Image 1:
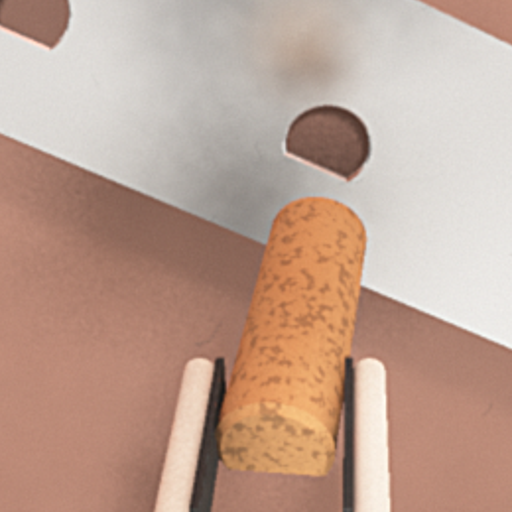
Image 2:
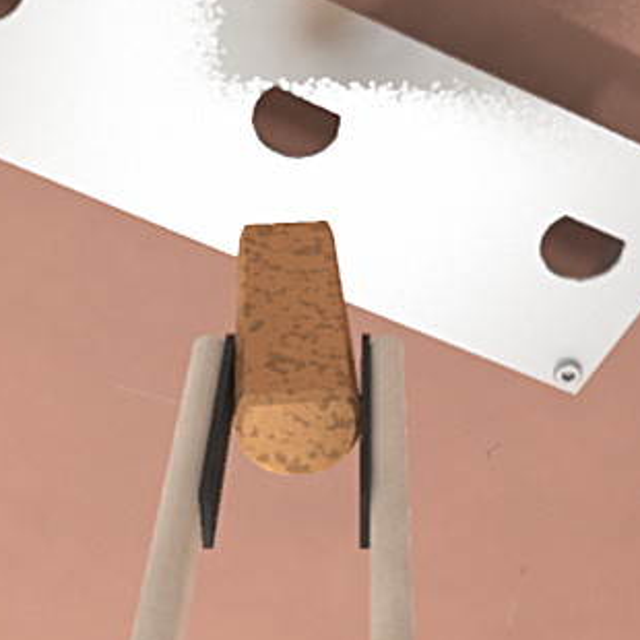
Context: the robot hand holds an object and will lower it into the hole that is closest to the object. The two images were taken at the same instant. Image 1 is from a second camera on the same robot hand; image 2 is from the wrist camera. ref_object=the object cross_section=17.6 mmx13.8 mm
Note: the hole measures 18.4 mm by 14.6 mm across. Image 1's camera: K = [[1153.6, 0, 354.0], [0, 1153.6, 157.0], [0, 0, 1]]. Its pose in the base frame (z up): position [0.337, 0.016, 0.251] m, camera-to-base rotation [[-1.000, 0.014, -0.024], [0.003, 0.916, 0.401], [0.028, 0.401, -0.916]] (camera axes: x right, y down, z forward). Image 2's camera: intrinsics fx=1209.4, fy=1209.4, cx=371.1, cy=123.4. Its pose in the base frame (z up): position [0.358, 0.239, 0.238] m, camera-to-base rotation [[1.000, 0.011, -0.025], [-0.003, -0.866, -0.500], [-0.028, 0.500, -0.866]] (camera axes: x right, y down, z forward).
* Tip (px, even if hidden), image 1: (319, 233)
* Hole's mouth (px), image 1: (327, 146)
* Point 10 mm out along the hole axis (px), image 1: (327, 164)
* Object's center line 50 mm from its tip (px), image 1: (278, 431)
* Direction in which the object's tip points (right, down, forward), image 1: [0.10, -0.52, 0.85]
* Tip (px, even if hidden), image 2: (286, 243)
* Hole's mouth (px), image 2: (296, 121)
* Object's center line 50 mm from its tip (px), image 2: (298, 409)
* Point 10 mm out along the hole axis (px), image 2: (292, 145)
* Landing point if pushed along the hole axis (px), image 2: (304, 124)
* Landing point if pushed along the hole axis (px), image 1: (319, 143)

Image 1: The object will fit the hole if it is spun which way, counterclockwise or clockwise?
clockwise

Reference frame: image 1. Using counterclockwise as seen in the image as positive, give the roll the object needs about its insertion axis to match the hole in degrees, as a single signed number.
-27

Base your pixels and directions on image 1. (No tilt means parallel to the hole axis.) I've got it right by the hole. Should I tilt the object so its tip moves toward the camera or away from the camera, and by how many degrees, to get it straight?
Tip away from the camera, 8°

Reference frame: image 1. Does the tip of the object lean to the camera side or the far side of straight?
It leans to the camera side, by 8°.

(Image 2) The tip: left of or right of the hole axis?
Right

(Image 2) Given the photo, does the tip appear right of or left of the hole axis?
Right
